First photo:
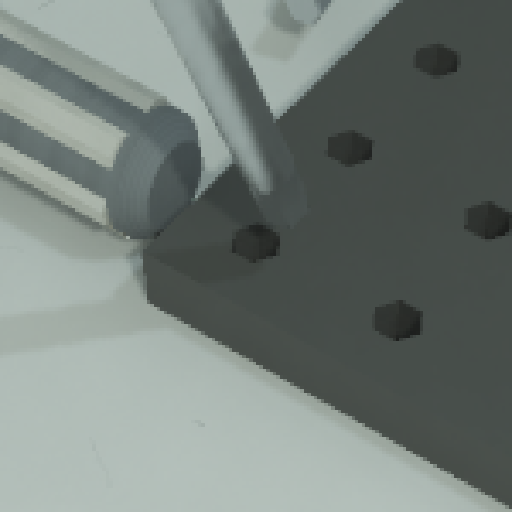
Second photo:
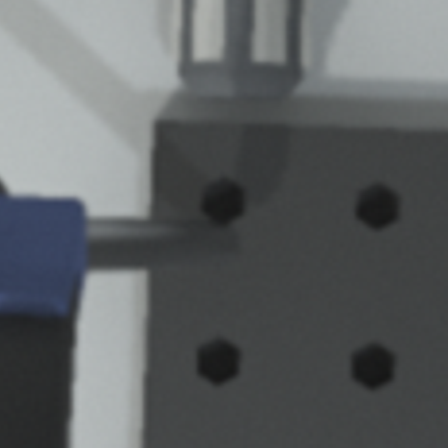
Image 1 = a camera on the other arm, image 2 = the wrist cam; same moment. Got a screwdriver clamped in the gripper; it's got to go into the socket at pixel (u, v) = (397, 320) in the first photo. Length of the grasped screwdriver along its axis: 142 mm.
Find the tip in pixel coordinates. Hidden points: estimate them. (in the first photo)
(286, 207)
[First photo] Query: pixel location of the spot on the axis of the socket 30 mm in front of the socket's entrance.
(413, 141)
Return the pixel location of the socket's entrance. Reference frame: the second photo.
(218, 361)
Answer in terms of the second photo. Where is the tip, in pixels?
(221, 243)
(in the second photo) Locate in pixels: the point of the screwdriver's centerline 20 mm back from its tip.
(173, 244)
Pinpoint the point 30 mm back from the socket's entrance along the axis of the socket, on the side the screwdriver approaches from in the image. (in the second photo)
(235, 387)
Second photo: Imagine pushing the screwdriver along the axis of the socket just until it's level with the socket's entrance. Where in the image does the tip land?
(215, 240)
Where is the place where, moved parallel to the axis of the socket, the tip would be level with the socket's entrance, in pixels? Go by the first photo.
(286, 266)
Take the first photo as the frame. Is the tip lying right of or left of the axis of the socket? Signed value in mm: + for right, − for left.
-15.6
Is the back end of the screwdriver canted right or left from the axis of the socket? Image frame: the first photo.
Left
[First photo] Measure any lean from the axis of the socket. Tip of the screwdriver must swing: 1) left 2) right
1
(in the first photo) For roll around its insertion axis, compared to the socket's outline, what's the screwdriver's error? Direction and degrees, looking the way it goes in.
Counterclockwise 12°
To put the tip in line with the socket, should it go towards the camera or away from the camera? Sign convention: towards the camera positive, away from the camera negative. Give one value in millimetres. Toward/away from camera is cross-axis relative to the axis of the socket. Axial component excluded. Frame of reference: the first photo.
+8.9
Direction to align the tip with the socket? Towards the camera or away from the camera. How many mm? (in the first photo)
8.9 mm towards
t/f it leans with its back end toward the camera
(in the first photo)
true
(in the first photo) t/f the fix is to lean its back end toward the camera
false
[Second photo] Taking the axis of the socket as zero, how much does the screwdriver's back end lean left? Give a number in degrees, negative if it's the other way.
+23
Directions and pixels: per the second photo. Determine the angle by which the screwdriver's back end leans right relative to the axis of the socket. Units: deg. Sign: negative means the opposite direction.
-23
